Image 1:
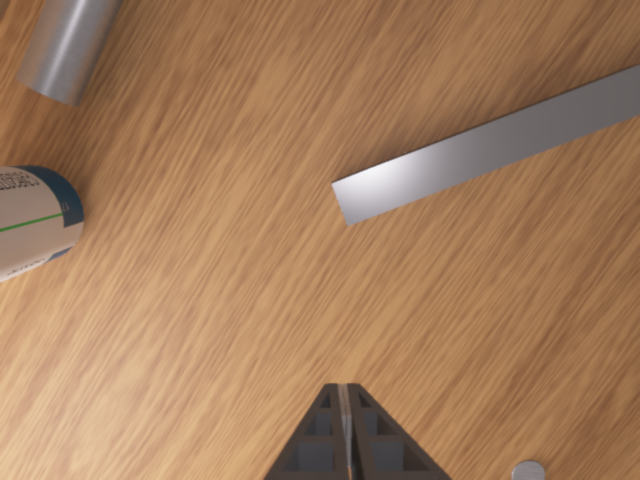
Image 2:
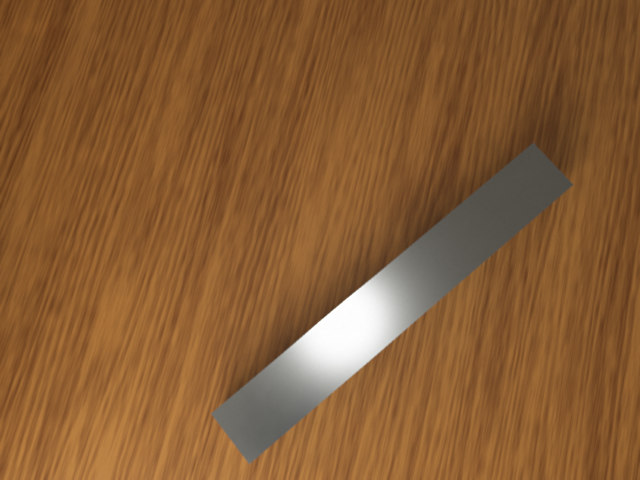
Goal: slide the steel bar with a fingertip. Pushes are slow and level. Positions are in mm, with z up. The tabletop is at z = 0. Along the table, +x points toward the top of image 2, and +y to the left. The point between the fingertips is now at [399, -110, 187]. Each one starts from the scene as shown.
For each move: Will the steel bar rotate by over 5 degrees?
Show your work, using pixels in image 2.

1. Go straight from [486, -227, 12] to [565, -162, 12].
Center of mass: [395, 296]
Path: [484, 358] to [353, 206]
Looking along the push, its line passes 14 mm right of the center of mass.
Pushing on the right turns it counterclockwise.
Answer: Yes

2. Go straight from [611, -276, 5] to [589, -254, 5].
Center of mass: [395, 296]
Path: [554, 128] to [517, 166]
Looking along the push, its line passes 1 mm right of the center of mass.
That leaves almost no lever to turn it.
Answer: No
